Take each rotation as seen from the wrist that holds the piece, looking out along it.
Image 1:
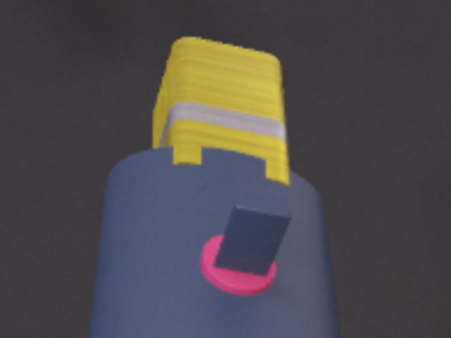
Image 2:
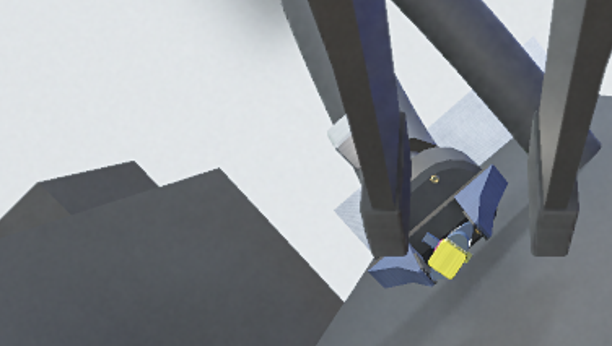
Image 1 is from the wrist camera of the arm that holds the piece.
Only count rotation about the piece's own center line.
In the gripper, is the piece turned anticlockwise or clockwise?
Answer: clockwise
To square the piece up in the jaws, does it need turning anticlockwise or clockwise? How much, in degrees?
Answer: anticlockwise, 15°
